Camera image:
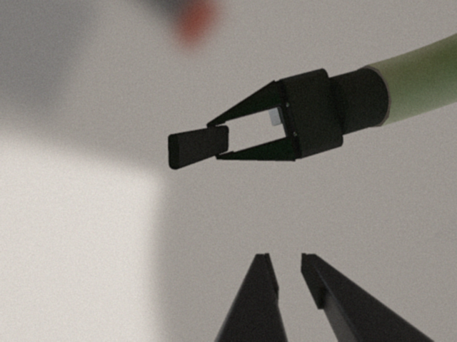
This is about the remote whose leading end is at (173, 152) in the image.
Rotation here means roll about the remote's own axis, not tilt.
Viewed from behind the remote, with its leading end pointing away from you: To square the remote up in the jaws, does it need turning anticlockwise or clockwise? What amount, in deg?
19° clockwise
